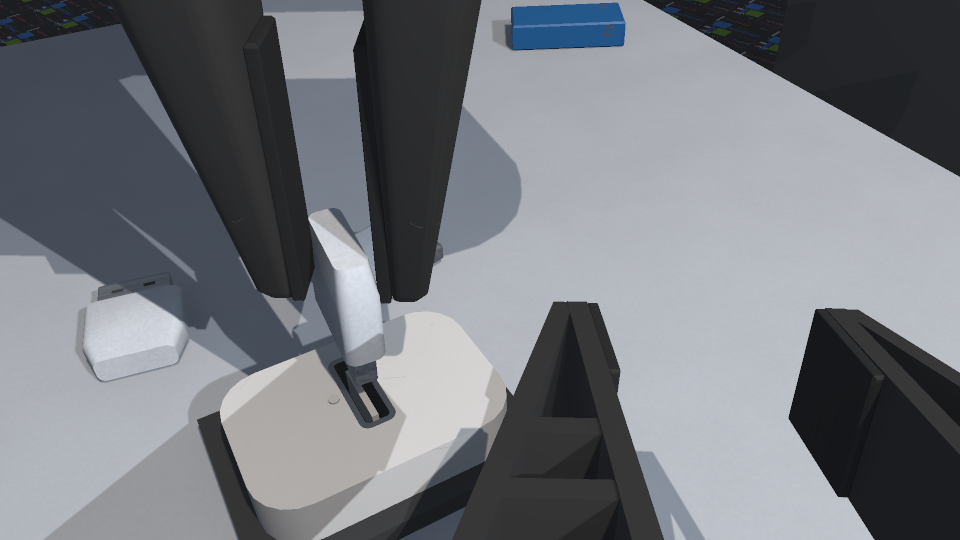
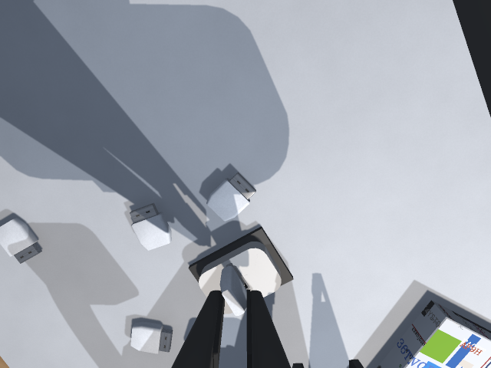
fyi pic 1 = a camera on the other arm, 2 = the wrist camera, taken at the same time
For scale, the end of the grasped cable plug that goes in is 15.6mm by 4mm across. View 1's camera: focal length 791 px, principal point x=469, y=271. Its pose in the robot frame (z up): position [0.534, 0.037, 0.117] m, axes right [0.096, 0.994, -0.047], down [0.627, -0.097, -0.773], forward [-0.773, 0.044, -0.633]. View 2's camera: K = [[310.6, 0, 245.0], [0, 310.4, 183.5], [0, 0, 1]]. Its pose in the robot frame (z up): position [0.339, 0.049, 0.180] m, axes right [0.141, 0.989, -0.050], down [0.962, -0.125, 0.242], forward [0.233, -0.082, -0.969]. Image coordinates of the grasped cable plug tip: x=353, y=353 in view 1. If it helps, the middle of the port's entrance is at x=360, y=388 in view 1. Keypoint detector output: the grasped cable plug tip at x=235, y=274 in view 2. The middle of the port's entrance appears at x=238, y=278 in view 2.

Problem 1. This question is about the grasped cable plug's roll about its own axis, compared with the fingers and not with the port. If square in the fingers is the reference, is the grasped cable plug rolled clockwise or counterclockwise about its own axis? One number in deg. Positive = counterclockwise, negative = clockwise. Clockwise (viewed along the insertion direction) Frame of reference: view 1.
27.6
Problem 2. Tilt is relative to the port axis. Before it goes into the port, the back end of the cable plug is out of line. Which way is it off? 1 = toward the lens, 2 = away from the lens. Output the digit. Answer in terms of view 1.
1
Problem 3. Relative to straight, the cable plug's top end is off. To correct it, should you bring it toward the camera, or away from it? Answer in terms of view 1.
away
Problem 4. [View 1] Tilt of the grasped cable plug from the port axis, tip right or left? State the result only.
left
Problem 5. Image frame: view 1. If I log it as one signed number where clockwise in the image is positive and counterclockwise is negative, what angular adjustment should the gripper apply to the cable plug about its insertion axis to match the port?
-3.6°
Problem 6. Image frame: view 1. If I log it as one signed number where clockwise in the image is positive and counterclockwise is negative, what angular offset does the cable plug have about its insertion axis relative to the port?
3.6°
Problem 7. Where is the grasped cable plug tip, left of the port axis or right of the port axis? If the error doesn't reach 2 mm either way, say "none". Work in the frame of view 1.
none
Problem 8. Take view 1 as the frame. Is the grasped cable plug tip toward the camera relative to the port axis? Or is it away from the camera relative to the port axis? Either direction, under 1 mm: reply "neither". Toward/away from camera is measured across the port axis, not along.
away
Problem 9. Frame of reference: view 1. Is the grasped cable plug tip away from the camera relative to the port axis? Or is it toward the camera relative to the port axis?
away
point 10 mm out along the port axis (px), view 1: x=352, y=348
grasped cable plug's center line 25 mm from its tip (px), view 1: x=338, y=244
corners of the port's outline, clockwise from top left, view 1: x=332, y=365, x=355, y=356, x=391, y=414, x=366, y=424
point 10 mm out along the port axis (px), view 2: x=237, y=288
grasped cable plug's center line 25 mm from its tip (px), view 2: x=233, y=301
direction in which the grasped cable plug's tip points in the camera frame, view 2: [0.00, -0.27, 0.96]
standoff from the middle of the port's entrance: 3.6 mm
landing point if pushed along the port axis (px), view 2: x=235, y=271
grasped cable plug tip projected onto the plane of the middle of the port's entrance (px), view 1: x=356, y=367
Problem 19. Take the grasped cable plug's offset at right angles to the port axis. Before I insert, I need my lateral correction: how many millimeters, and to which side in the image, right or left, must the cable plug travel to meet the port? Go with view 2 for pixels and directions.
2.4 mm, right
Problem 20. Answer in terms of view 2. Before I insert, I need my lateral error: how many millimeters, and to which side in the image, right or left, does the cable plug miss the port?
2.4 mm, left
